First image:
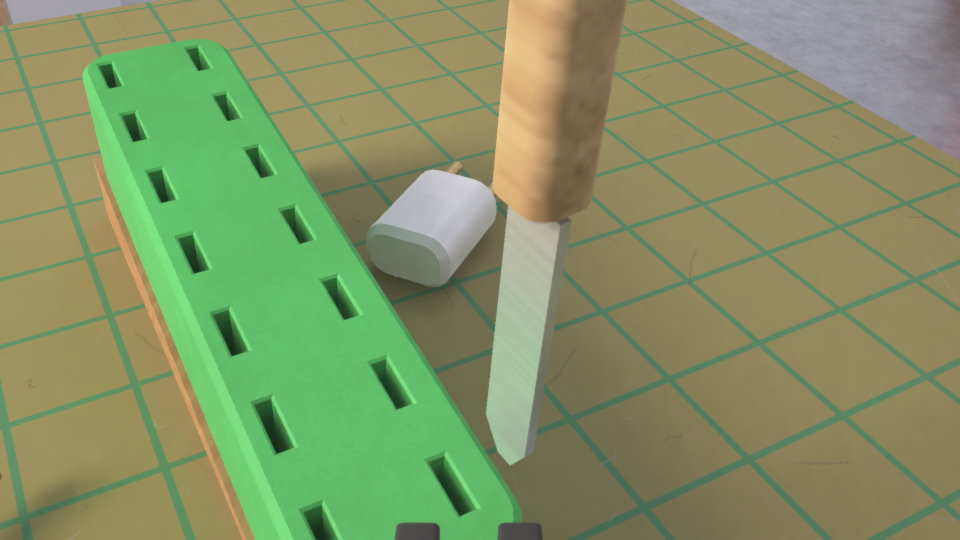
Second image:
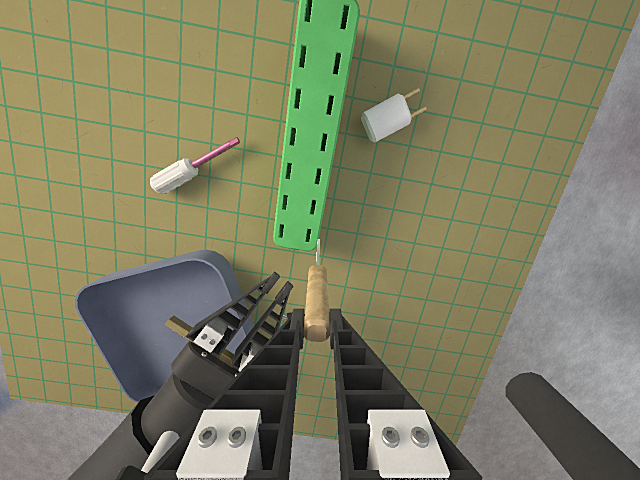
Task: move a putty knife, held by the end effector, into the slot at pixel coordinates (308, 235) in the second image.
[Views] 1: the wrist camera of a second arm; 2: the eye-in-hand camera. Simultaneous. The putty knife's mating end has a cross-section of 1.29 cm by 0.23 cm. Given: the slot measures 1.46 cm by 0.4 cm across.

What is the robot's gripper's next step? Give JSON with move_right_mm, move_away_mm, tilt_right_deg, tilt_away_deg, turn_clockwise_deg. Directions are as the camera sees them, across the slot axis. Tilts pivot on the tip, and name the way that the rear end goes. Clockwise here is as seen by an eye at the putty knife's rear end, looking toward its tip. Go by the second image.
{"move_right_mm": -10.6, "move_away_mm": -3.4, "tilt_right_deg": -1, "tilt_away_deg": 2, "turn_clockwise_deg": 7}
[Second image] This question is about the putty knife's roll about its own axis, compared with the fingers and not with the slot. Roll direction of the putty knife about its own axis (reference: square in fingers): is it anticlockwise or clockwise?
clockwise
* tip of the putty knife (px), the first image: (506, 457)
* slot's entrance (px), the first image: (452, 483)
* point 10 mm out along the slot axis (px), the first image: (454, 455)
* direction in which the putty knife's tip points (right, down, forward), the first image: [-0.07, 0.75, 0.66]
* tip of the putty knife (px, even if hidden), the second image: (318, 242)
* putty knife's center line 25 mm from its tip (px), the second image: (318, 251)
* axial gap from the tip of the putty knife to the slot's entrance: 6.1 mm
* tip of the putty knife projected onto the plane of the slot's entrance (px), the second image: (318, 239)
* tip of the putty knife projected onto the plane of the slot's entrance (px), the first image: (503, 474)
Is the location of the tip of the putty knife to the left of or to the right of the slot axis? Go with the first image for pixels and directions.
right
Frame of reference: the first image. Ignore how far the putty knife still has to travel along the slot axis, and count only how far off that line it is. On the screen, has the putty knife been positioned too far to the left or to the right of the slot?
It has been positioned too far to the right.
